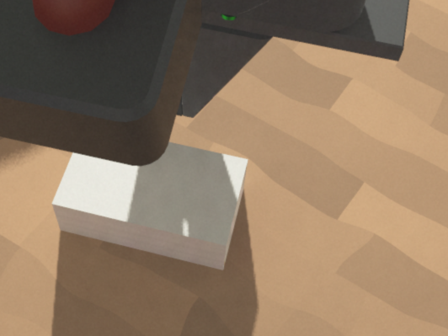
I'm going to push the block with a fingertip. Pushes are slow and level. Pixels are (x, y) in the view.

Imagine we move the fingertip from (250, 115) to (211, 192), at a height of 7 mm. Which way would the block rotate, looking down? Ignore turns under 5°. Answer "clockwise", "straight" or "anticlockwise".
clockwise
